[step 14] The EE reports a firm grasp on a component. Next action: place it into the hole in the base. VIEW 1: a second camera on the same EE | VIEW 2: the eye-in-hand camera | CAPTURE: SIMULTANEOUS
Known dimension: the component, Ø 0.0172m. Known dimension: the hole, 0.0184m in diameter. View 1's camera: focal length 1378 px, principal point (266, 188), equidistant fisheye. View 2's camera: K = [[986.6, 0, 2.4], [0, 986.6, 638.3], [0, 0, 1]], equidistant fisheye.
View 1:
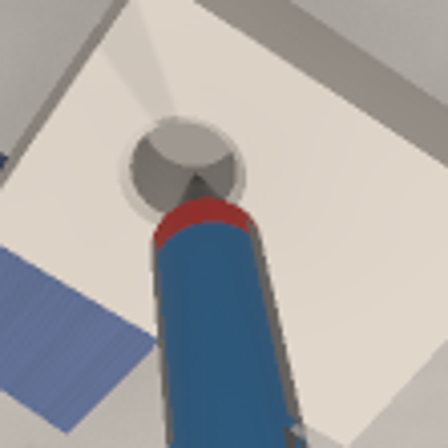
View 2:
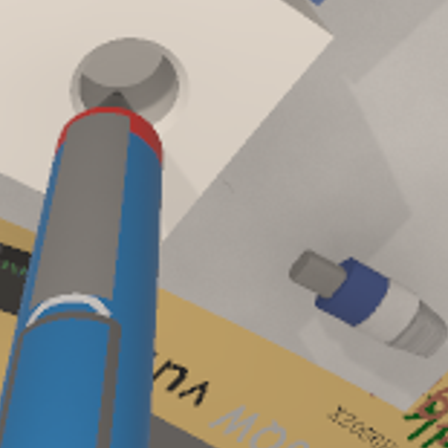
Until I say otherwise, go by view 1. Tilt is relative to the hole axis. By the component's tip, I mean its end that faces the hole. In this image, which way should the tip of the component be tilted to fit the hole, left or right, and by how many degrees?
Right, 8 degrees
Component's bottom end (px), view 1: (196, 179)
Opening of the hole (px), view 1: (182, 175)
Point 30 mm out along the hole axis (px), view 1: (165, 260)
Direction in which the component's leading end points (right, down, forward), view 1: [-0.11, -0.45, 0.89]
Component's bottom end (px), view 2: (117, 94)
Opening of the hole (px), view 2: (130, 91)
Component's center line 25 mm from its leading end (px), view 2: (109, 155)
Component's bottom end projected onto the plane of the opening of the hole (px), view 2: (116, 91)
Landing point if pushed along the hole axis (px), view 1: (196, 175)
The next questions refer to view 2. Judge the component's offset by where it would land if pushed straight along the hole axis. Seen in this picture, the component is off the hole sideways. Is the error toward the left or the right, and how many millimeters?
Toward the left, 2 mm
